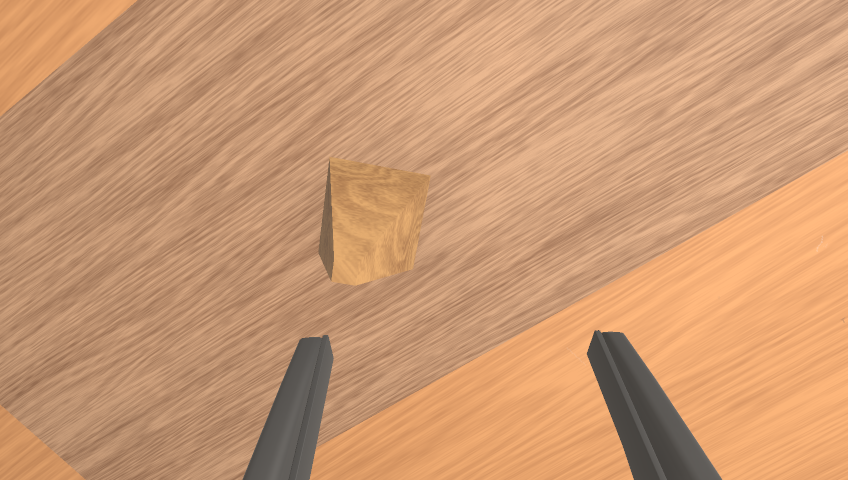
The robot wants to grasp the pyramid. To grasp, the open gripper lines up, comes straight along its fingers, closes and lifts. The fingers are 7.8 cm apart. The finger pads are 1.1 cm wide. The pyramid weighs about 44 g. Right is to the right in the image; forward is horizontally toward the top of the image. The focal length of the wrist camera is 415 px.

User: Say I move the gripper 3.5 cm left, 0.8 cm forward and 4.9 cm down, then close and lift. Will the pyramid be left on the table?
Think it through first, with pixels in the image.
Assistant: Open fingertips: (268, 263) and (459, 260)
Their height above the table: 4.0 cm
Way in: clear.
The fingers overlap it by 1.7 cm from their tips.
Width at the pads: 2.7 cm
Once gripped, the pads press on it about 20° from head-on.
Weight: about 44 g
Center of mass: (367, 227)
The pads can hold that.
Answer: No.

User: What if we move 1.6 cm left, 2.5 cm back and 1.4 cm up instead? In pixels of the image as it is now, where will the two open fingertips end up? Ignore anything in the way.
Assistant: (269, 449) and (541, 444)

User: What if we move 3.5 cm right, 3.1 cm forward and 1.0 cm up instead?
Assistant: (450, 259) and (754, 254)

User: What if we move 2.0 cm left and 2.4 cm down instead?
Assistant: (290, 309) and (509, 306)
